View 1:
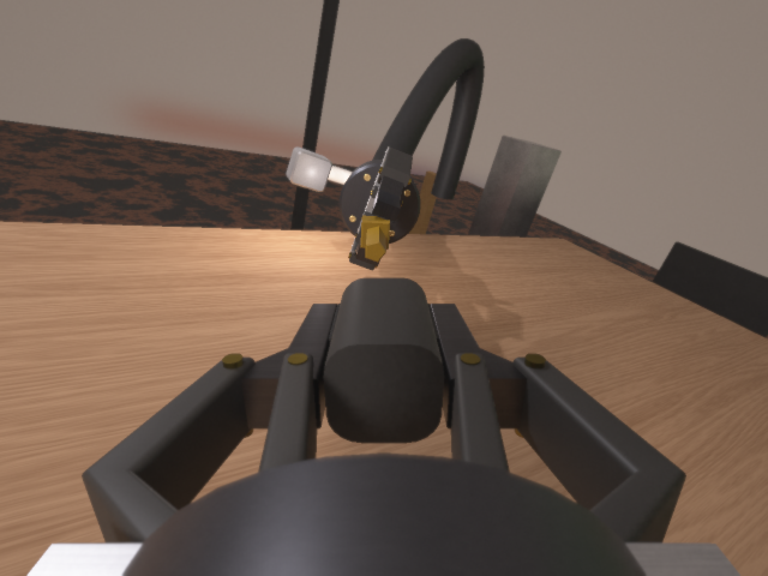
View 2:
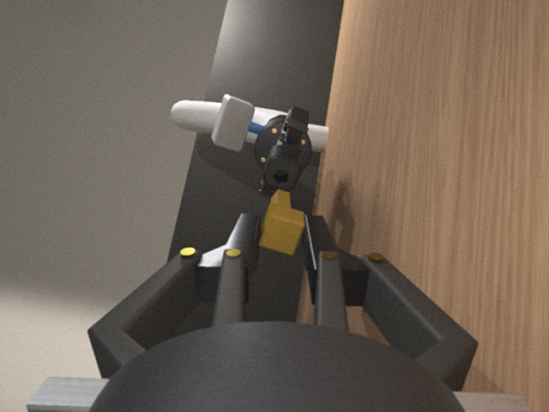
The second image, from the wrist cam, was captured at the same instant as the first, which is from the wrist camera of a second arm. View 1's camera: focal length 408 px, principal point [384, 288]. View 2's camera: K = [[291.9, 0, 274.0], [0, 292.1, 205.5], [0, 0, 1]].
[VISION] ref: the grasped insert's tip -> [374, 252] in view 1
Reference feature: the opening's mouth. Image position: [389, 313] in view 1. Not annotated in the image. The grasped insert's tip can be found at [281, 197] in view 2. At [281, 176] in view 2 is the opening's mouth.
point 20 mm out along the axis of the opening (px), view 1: [388, 291]
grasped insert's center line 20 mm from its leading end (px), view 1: [375, 241]
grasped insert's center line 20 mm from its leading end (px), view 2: [281, 210]
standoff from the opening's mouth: 66.9 mm
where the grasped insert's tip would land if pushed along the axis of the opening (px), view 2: [281, 168]
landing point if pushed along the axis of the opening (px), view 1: [370, 308]
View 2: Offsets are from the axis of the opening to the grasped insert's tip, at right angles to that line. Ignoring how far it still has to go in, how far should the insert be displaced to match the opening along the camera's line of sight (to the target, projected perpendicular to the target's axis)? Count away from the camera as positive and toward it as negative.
+6.5 mm
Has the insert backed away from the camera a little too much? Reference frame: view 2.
No
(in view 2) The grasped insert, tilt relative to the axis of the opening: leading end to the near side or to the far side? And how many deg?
1 degree to the far side
